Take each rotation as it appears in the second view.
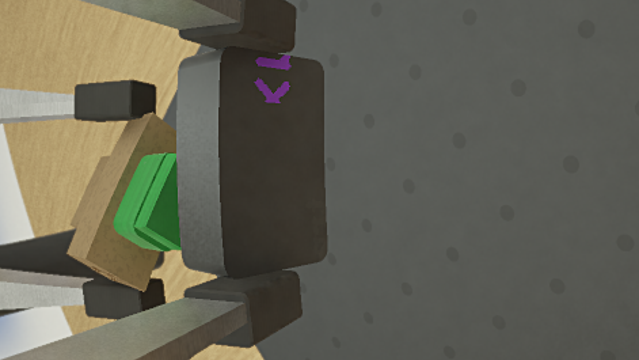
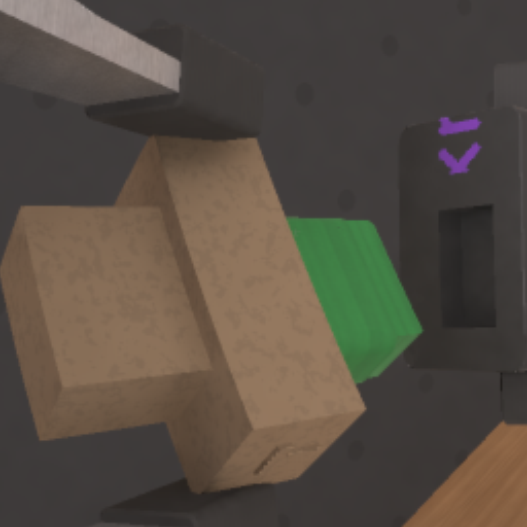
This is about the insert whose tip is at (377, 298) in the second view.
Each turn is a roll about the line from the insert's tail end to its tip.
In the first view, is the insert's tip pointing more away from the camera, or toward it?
Toward
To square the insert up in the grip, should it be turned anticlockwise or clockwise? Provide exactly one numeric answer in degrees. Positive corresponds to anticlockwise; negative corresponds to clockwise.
-32
